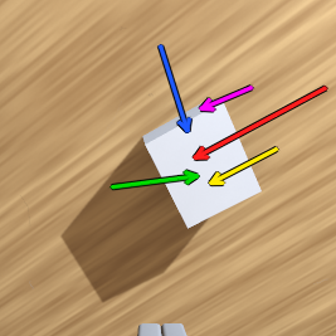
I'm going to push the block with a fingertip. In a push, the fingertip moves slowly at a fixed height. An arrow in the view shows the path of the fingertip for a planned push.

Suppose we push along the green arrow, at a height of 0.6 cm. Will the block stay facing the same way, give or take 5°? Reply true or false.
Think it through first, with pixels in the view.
The push goes from (112, 187) to (196, 176).
In the view, it goes mostly right.
The center of mass is at (198, 162). Projected to the push's height, it's at (195, 158).
The push's line passes below the center of mass.
Pushing right, below the center of mass, turns it counterclockwise.
Answer: false
